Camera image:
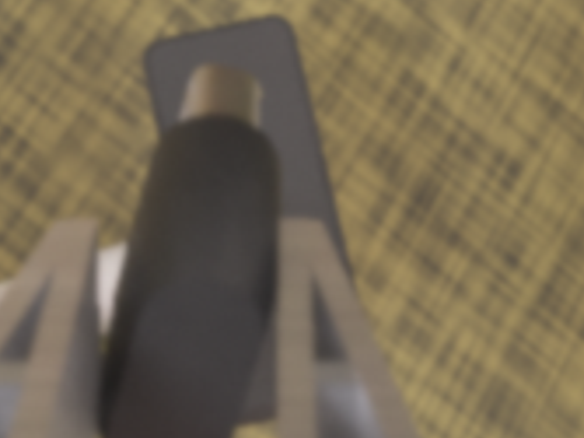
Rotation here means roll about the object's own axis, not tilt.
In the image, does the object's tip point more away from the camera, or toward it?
away

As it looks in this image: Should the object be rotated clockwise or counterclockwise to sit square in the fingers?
counterclockwise

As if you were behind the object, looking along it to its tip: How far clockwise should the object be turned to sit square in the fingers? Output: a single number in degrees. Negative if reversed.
-15
